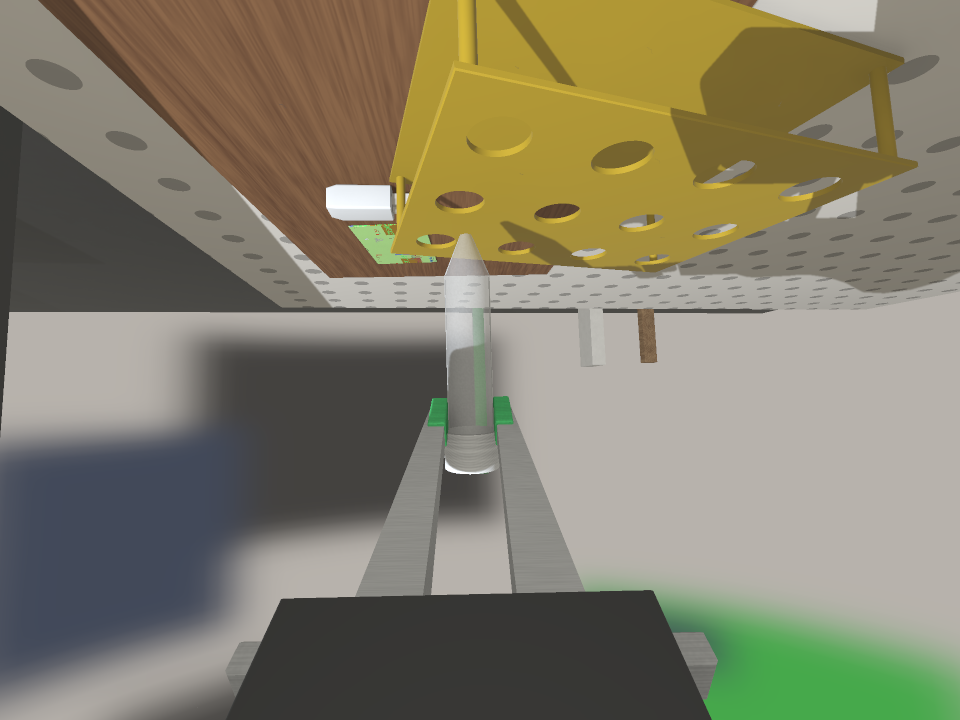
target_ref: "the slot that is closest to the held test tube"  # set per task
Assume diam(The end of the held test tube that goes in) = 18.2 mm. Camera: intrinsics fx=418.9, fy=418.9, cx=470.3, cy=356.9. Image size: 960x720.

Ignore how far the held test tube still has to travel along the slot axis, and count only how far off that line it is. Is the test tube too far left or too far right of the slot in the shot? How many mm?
Right, 2.0 mm

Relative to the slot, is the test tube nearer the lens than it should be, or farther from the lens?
Nearer

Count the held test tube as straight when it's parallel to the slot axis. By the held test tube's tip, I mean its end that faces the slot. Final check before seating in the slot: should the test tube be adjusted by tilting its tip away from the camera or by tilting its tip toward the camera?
It should be adjusted by tilting its tip 5° away from the camera.
